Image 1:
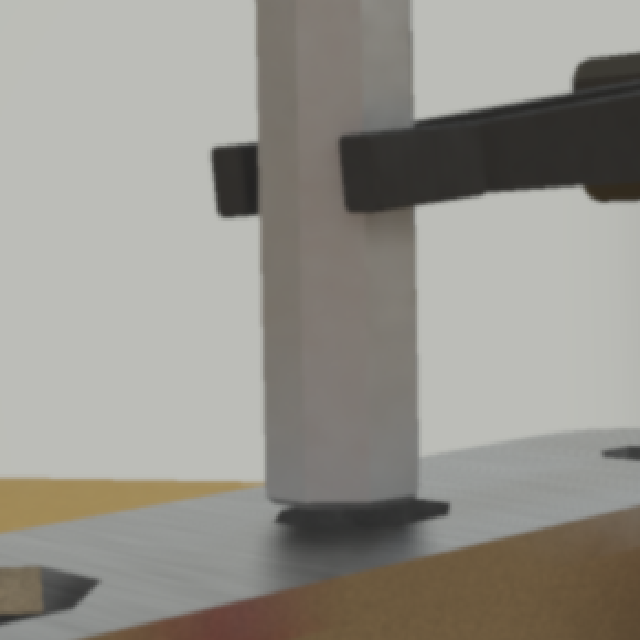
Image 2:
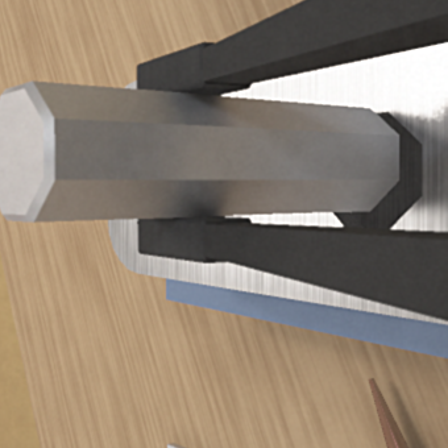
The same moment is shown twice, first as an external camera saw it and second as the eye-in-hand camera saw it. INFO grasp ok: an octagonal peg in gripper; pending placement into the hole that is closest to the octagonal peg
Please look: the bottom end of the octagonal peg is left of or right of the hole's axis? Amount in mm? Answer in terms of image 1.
3 mm left

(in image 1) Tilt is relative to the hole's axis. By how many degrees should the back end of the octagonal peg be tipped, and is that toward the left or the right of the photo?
2°, toward the left.

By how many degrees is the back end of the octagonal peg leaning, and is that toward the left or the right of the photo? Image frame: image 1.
2°, toward the right.

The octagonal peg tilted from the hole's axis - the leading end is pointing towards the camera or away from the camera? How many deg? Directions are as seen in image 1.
1° towards

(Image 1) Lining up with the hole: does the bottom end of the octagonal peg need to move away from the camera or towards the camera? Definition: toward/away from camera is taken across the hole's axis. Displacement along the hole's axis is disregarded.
towards

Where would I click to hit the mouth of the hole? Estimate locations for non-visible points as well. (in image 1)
(363, 512)

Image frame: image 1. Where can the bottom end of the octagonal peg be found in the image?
(344, 498)

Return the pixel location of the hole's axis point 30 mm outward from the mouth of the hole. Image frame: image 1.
(354, 310)

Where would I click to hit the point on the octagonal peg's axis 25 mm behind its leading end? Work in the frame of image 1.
(341, 330)

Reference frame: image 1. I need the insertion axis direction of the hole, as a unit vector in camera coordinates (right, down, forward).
[0.04, 1.00, 0.06]

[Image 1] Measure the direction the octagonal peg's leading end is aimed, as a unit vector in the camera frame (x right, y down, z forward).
[0.02, 1.00, 0.04]

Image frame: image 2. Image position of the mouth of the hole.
(366, 172)

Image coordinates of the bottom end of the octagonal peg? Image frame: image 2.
(354, 160)

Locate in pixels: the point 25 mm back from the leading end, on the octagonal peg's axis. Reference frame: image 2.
(274, 158)

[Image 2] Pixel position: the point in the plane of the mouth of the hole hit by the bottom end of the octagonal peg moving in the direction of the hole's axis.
(360, 160)

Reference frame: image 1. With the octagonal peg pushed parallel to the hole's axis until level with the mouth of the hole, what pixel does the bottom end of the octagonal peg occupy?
(344, 512)
